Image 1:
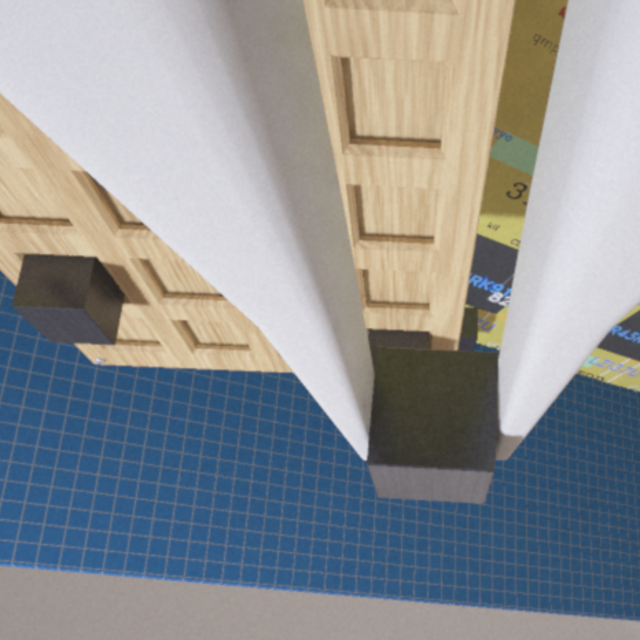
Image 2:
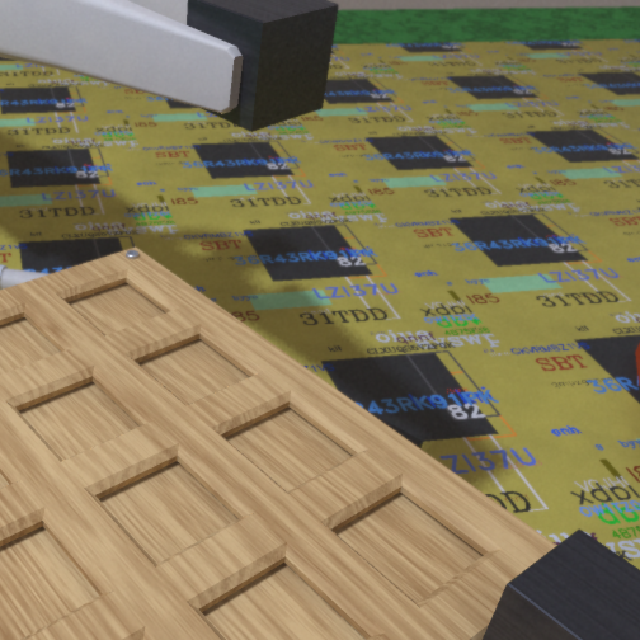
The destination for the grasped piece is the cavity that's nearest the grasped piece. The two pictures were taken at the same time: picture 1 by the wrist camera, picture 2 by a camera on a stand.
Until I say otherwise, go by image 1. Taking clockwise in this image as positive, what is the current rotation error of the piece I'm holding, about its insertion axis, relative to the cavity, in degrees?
-2.7°
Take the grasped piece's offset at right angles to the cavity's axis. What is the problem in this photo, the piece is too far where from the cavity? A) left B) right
B
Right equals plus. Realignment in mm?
-13.4 mm
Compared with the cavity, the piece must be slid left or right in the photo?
Left
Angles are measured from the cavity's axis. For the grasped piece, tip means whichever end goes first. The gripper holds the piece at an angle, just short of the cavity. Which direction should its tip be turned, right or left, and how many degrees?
Left, 1.8 degrees
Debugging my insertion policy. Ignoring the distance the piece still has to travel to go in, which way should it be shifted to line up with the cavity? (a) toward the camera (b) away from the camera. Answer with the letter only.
b
